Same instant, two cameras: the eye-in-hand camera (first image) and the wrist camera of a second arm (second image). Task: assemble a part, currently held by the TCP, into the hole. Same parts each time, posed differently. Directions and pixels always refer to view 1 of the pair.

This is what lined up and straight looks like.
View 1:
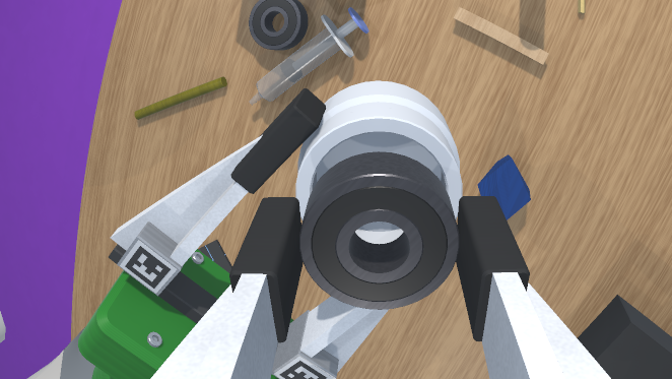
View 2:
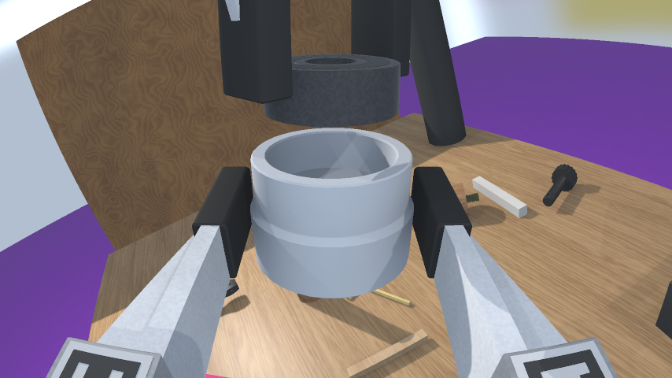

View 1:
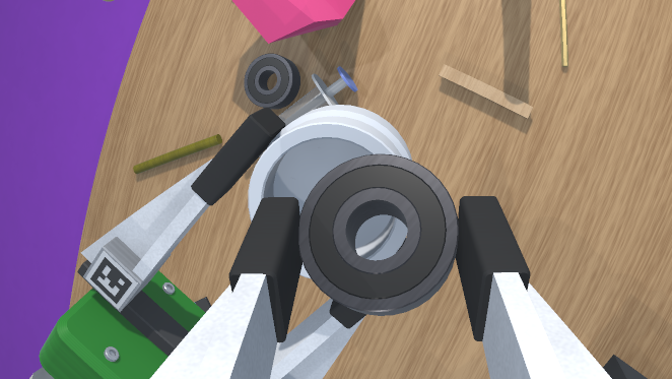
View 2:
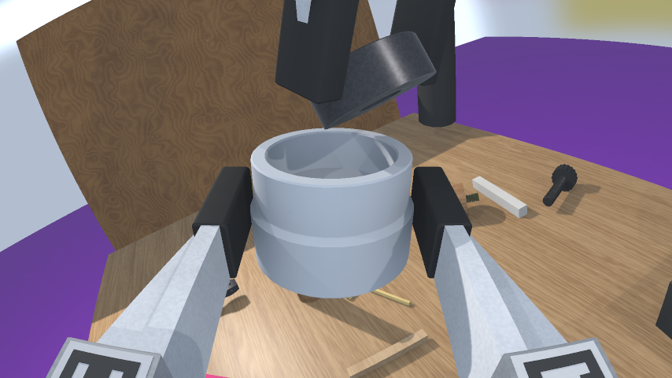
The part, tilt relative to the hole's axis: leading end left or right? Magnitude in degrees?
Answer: Right, 13 deg
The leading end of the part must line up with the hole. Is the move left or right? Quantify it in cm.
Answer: Left, 1.46 cm
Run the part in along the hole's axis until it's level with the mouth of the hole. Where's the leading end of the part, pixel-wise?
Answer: [383, 224]
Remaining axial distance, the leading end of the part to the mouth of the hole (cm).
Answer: 1.19 cm

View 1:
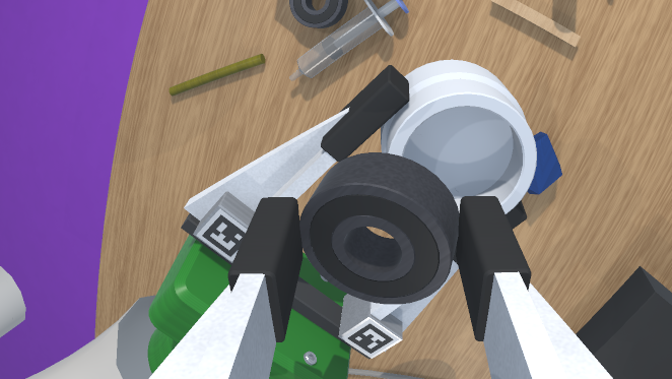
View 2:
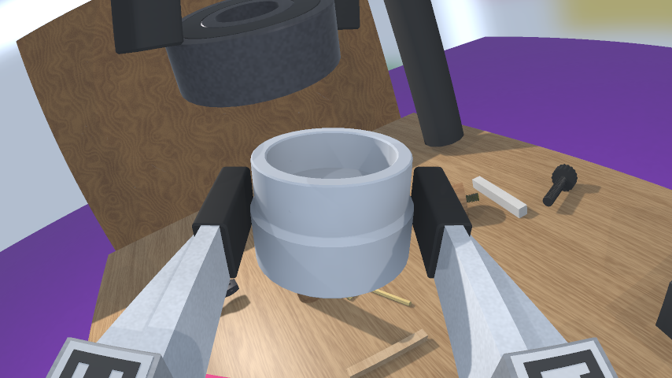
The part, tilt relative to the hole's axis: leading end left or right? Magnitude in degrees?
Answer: Right, 17 deg
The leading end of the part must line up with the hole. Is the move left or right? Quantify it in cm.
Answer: Right, 2.12 cm
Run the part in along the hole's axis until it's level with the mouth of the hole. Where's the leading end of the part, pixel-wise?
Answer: [385, 168]
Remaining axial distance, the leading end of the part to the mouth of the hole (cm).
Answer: 2.48 cm

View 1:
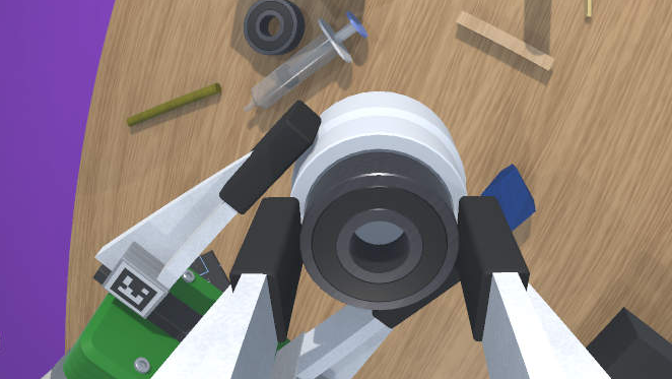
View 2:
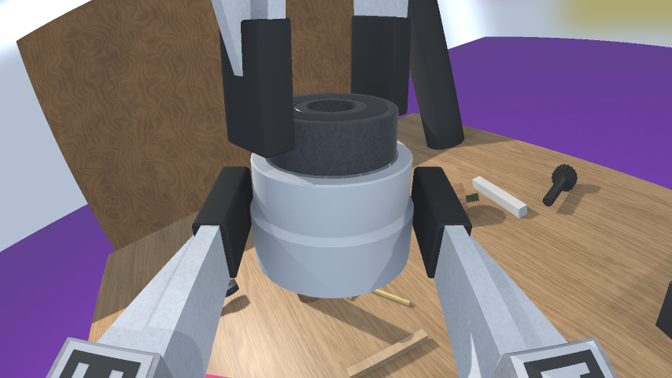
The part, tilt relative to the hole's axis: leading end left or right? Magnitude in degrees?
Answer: 0 deg
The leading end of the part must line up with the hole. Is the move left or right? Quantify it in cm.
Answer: 0.00 cm
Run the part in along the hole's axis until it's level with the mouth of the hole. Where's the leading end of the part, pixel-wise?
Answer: [379, 220]
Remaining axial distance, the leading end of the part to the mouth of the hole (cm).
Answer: 0.03 cm

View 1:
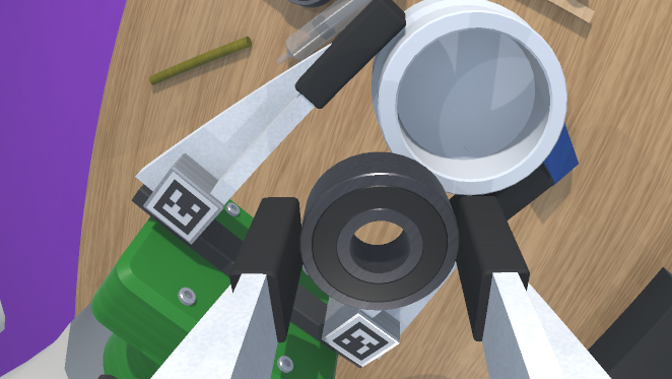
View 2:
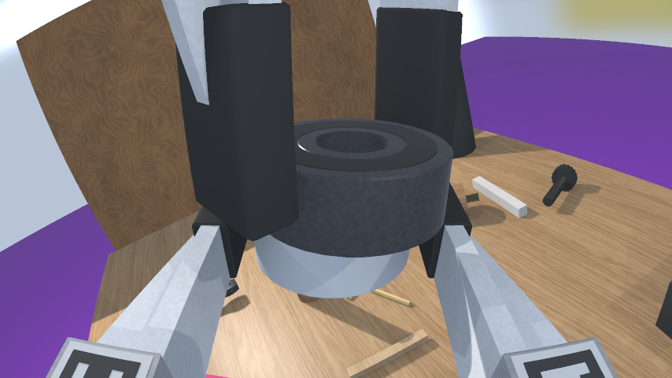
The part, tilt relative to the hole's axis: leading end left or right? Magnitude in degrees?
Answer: Left, 3 deg
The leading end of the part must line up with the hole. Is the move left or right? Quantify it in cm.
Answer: Right, 2.68 cm
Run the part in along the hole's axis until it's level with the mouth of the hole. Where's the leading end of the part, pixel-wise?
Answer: [377, 216]
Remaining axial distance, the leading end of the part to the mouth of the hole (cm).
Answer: 0.23 cm
